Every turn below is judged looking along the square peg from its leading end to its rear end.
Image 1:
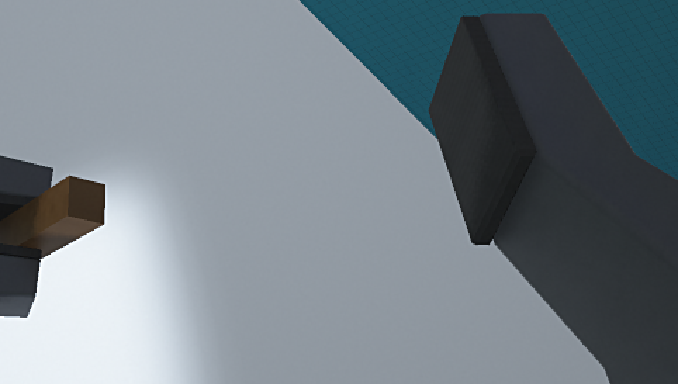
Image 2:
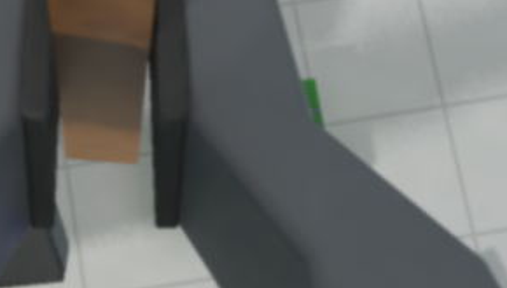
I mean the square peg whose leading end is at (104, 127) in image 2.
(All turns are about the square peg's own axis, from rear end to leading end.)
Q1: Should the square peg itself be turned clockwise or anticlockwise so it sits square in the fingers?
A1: clockwise
